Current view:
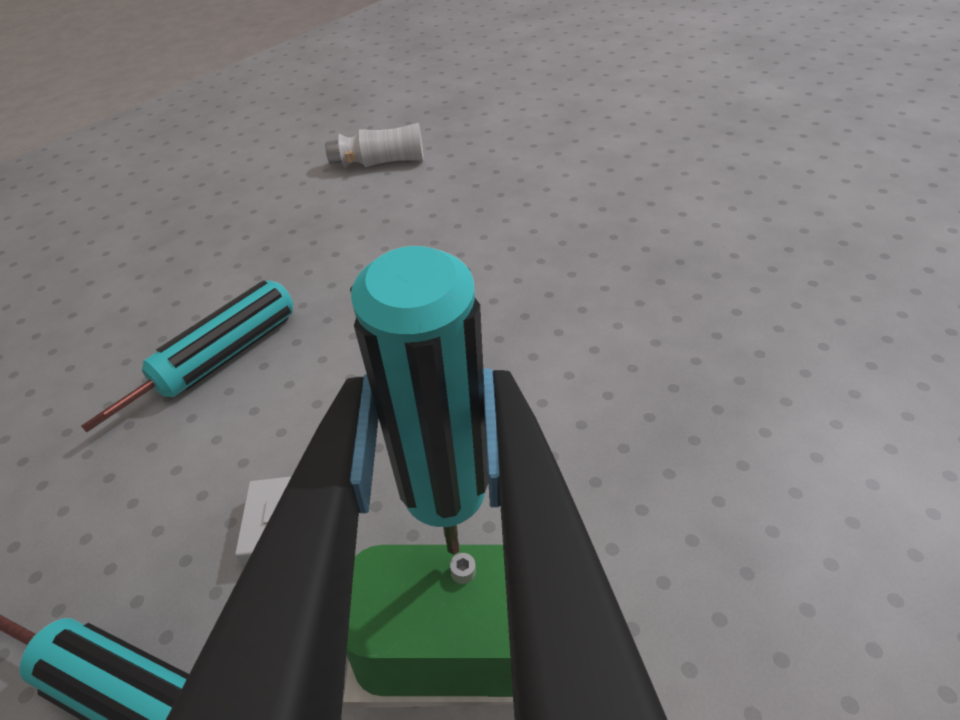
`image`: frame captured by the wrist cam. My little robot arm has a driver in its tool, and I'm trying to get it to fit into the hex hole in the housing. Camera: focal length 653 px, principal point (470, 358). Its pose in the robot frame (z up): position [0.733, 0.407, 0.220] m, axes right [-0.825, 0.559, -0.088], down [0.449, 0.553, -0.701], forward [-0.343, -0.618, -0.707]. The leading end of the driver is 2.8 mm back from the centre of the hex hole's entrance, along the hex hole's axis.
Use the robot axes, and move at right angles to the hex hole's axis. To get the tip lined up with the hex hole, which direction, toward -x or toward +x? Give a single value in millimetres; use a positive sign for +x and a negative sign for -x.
-0.3
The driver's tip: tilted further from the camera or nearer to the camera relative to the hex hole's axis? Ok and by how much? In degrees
Further, 5 degrees
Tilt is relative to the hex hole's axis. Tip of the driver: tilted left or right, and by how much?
Right by 2°
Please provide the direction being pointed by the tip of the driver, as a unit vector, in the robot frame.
[-0.01, -0.09, -1.00]
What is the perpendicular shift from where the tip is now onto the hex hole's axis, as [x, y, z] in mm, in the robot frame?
[-0.3, 4.5, -0.2]
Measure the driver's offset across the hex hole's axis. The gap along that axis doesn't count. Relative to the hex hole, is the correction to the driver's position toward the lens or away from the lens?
Toward the lens
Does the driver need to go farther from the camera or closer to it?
Closer to the camera, by 3.7 mm.
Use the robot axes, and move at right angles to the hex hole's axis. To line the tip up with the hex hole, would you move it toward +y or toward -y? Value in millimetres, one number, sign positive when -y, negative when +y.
-4.5
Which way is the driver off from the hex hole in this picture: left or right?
left
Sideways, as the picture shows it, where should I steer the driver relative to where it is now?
Further right
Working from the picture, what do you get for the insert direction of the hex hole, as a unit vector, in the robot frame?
[0.06, -0.04, -1.00]
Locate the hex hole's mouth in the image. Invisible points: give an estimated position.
(462, 564)
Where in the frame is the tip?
(453, 548)
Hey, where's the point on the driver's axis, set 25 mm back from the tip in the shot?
(447, 510)
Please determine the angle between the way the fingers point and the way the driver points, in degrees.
83 degrees
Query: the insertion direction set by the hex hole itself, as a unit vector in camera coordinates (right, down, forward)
[0.01, 0.70, 0.71]
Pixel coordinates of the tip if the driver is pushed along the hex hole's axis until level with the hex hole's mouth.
(453, 553)
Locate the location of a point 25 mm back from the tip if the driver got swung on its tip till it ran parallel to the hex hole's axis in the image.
(450, 503)
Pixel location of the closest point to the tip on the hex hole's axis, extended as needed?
(462, 559)
